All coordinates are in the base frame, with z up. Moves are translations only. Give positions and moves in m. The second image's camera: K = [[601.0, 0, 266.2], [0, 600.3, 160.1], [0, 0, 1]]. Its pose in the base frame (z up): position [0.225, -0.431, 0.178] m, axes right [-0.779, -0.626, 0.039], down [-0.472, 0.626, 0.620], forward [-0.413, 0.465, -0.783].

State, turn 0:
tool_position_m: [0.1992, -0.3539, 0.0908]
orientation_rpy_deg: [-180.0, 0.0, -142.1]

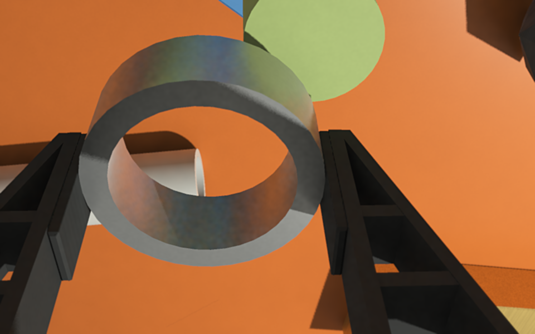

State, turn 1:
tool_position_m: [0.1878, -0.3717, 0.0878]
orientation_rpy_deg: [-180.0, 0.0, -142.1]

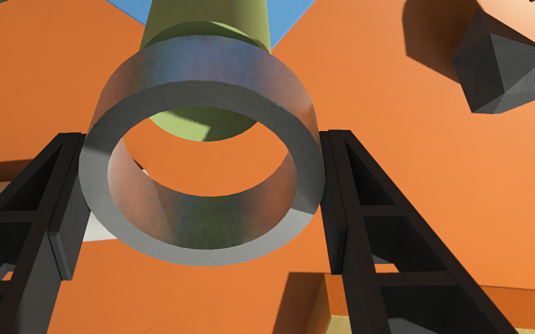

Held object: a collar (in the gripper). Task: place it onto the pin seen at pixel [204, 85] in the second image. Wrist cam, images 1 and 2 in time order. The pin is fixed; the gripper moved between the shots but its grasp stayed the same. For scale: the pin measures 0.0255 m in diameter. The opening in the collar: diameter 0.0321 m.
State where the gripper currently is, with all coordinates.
[0.1878, -0.3717, 0.0878]
